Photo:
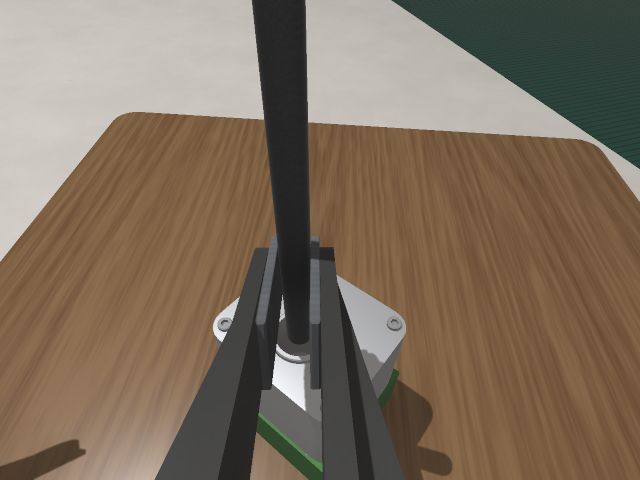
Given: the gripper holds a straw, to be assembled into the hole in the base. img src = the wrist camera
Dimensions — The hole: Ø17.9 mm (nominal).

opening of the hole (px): (299, 333)
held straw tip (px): (299, 333)
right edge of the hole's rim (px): (324, 333)
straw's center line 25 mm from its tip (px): (296, 286)
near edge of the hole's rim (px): (299, 356)
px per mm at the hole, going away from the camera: 2.4
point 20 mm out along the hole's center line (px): (299, 300)
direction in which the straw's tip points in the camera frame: [0.00, 0.70, 0.72]
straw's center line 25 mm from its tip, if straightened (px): (299, 286)
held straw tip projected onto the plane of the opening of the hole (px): (299, 349)
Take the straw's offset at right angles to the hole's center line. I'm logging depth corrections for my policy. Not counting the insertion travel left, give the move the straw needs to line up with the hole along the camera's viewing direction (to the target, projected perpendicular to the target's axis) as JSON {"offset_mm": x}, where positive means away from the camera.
{"offset_mm": 6.4}
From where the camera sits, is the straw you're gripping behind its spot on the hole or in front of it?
In front
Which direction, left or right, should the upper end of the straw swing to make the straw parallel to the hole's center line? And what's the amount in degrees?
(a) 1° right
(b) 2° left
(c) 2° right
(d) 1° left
c
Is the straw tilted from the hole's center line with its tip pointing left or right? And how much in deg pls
2° right
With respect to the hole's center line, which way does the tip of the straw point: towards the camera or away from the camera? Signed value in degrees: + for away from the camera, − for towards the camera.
0
